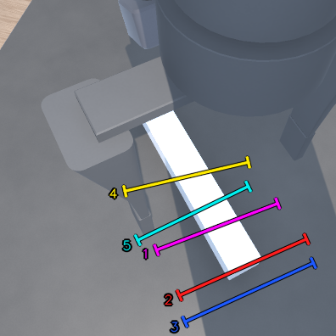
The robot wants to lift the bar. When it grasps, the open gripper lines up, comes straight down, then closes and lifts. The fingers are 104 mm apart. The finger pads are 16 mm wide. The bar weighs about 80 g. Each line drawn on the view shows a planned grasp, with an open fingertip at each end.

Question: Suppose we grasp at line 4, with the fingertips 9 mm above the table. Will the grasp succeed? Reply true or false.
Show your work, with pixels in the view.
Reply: Open fingertips: [124, 191] and [248, 162]
Way in: clear.
The fingers overlap it by 10 mm from their tips.
Width at the pads: 29 mm
Once gripped, the pads press on it about 5° from head-on.
Weight: about 80 g
Center of mass: [188, 171], 5 mm horizontally from the middle of where it's gripped
The pads can hold that.
Answer: true
